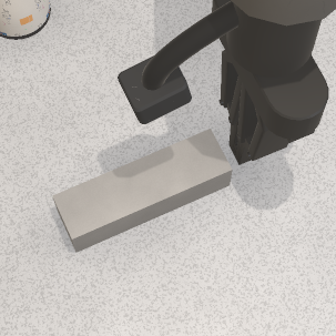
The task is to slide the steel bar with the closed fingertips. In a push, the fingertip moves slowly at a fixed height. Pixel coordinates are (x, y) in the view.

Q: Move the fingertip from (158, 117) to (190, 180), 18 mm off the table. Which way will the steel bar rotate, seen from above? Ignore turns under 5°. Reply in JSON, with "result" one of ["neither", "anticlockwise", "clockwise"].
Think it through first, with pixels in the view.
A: In the view, it goes mostly down.
The center of mass is at (143, 190).
The push's line passes right of the center of mass.
Pushing down, right of the center of mass, turns it clockwise.
Answer: {"result": "clockwise"}
